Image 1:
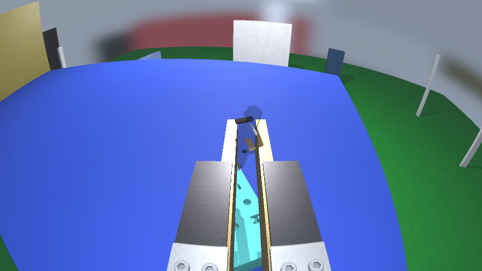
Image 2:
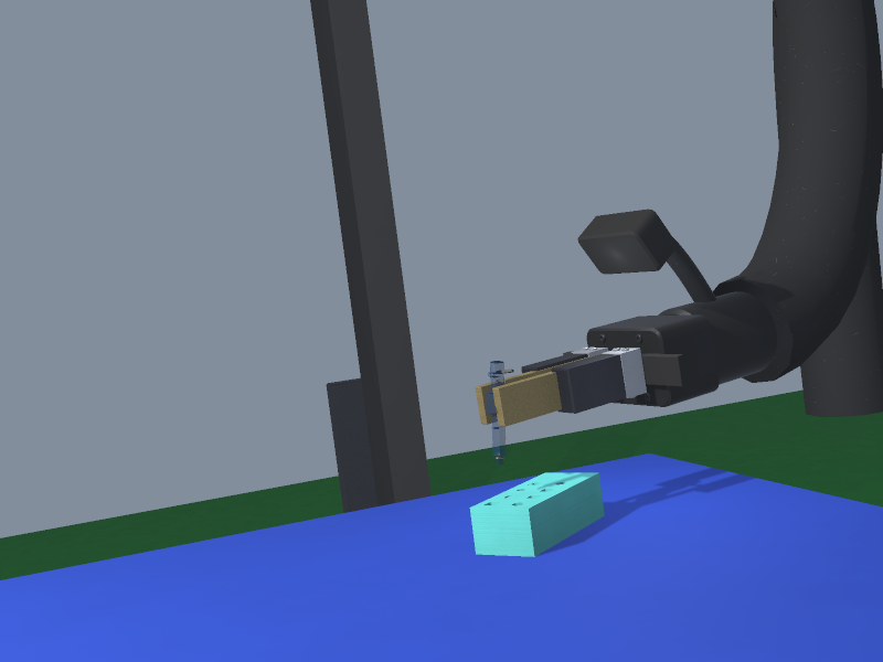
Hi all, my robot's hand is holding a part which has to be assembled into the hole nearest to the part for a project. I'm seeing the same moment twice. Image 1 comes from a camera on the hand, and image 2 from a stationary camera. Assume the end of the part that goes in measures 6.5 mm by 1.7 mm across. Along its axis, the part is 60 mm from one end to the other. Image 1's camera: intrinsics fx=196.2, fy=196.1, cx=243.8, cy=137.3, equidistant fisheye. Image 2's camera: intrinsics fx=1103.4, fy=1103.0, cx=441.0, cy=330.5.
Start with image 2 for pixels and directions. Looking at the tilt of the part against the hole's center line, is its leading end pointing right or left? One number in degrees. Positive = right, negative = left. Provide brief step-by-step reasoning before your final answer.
Leading end at (499, 464)
50 mm back along its center line: (497, 379)
If it were straight, that would be at (488, 379)
The difference has a component of 8.4 px right
At about 1.73 px/mm, that's 8.4 / 1.73 = 4.9 mm
Its back end leans asin(4.9 / 50) = 6° that way, so its leading end points left
Answer: -6

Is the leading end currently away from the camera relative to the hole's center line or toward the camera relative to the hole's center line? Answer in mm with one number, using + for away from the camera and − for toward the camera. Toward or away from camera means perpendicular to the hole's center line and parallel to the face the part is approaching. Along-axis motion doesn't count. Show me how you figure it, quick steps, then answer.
Image 2: leading end at (499, 464), hole at (507, 496)
Image 1: leading end at (237, 167), hole at (239, 186)
Let g be the gap along the axis, d the offset away from image 2's camera, and s the offset to the right in image 2
s ≈ -1.9 mm
In image 2 it looks 18.4 mm out along the axis: 0.98 g + 0.21 d = 18.4
In image 1 it looks -1.2 mm across the axis (right is positive): 0.82 d - 0.58 s = -1.2
Solving: g = 19.4 mm, d = -2.8 mm
Answer: -2.8

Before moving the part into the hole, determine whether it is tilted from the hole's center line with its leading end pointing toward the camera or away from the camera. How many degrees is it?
15° toward

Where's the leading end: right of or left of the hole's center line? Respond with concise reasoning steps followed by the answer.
Leading end at (499, 464), hole at (507, 496)
Gap along the axis ≈ 19.4 mm
Pushed straight in, it lands at (504, 498)
Its miss has a component of 3.3 px left
Scale that way ≈ 1.73 px/mm
Offset = 3.3 / 1.73 = 1.9 mm
Answer: left
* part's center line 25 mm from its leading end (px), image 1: (243, 148)
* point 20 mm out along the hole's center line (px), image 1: (239, 170)
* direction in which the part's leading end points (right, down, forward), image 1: [-0.18, 0.63, 0.75]
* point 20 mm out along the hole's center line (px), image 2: (502, 462)
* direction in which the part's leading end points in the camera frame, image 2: [0.02, 0.98, -0.20]
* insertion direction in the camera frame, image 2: [0.13, 0.99, 0.05]
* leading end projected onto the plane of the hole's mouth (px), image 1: (237, 183)
